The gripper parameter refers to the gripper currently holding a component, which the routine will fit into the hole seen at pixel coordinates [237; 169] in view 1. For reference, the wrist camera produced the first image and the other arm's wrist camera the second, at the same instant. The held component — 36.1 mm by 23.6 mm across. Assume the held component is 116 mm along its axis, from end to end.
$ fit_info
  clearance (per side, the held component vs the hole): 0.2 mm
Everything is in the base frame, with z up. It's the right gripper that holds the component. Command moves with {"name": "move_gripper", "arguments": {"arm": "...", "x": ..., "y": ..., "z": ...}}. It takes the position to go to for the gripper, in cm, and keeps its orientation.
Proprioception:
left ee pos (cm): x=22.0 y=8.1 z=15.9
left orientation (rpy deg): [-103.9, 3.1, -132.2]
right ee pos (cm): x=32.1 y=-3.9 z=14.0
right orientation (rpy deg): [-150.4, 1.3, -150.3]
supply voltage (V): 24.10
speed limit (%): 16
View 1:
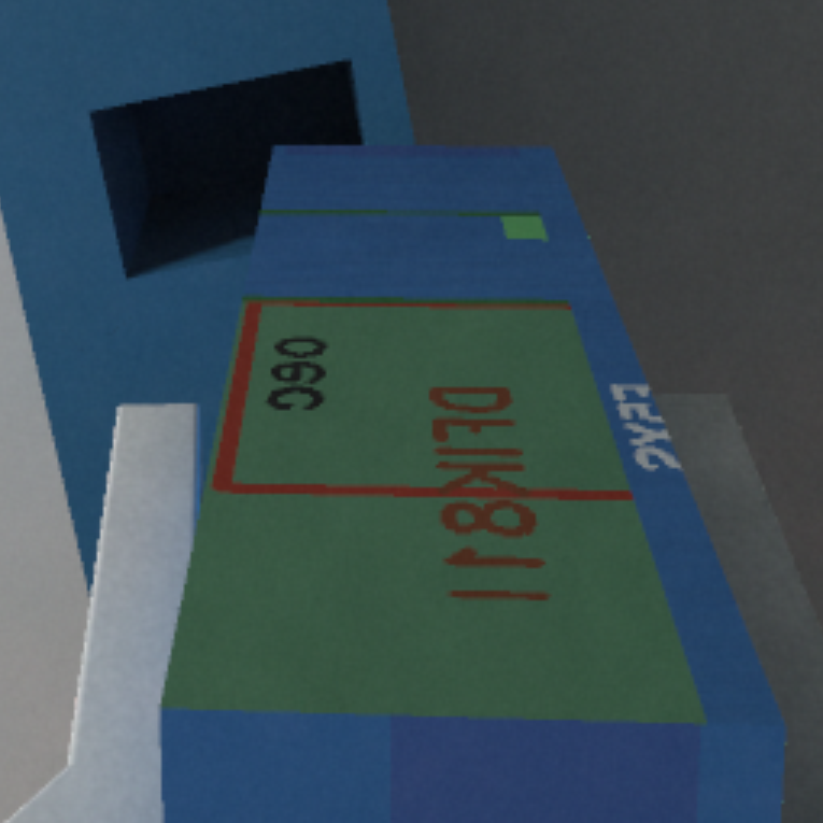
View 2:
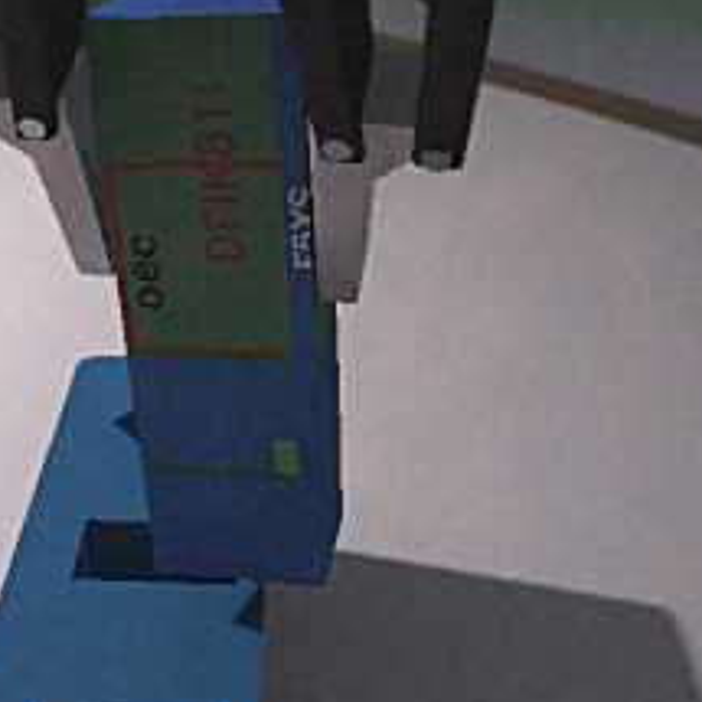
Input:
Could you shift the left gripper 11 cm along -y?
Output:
{"name": "move_gripper", "arguments": {"arm": "left", "x": 22.0, "y": -2.9, "z": 15.9}}
